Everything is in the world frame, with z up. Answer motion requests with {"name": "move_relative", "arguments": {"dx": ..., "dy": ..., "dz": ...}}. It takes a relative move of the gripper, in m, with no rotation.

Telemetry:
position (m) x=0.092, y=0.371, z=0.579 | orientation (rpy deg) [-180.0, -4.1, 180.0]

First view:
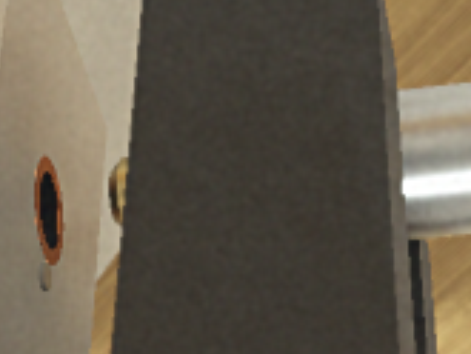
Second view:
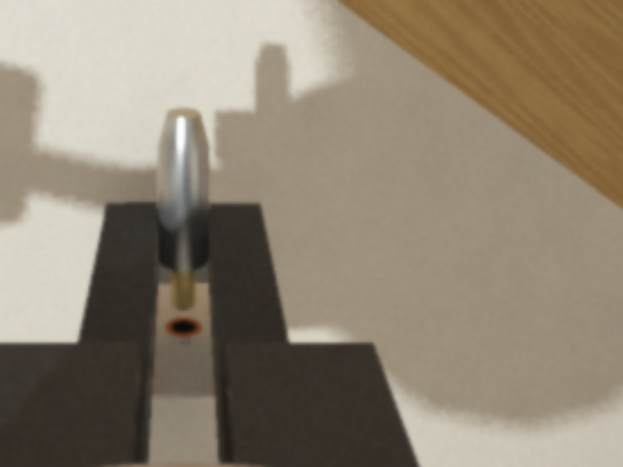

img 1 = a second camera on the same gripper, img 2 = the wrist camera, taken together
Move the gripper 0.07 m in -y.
{"name": "move_relative", "arguments": {"dx": 0.000, "dy": -0.070, "dz": 0.000}}
